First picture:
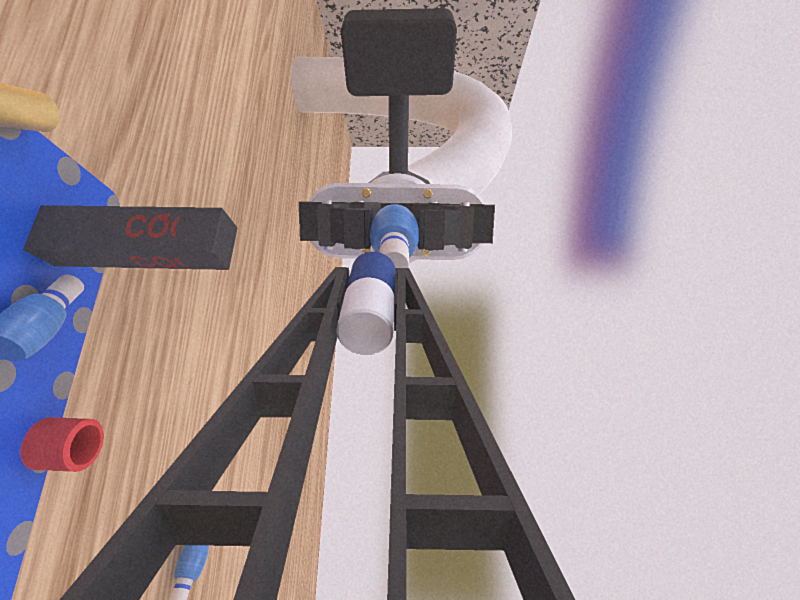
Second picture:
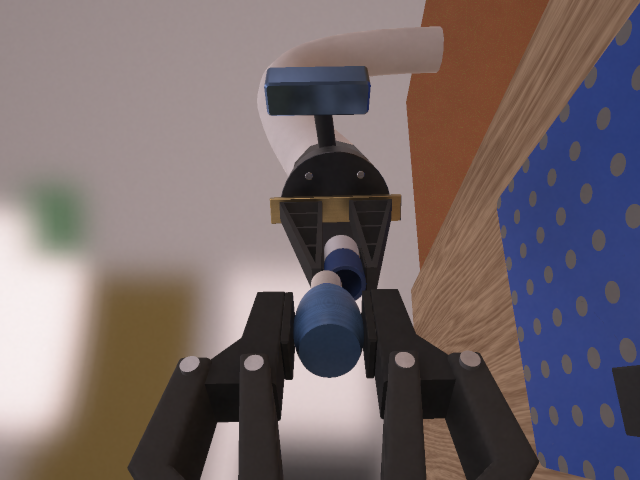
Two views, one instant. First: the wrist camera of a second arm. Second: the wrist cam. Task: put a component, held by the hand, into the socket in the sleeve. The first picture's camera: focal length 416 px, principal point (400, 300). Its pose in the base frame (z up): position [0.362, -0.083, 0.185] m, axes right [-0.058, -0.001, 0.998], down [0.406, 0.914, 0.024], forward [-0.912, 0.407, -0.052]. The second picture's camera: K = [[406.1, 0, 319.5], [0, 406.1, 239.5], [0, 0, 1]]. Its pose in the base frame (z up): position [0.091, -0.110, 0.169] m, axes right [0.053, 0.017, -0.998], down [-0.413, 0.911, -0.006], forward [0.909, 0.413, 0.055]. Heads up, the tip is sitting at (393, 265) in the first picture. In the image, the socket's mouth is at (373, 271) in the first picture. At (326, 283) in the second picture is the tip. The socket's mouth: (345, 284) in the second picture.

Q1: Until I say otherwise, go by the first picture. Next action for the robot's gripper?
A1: Move the component 7.0 mm left and 2.1 mm farther from the camera. Then guide it straight in.
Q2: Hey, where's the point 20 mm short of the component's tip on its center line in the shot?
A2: (394, 243)
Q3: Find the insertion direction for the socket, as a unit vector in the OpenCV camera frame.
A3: [-0.01, 0.51, -0.86]
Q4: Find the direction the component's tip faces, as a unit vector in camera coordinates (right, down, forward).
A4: [0.00, 0.51, -0.86]
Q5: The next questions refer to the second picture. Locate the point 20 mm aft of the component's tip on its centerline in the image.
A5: (327, 309)
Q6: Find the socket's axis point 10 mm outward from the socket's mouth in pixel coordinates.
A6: (346, 296)
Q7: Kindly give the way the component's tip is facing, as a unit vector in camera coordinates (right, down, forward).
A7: [-0.01, -0.30, 0.95]
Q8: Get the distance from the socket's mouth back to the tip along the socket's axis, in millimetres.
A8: 2.1
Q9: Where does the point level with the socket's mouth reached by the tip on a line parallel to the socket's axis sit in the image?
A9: (326, 281)
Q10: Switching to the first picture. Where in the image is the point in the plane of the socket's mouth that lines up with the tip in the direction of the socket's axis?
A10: (393, 268)
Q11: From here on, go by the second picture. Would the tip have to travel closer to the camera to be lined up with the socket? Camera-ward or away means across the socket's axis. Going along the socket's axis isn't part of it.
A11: No
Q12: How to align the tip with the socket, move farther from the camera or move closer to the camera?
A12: Farther
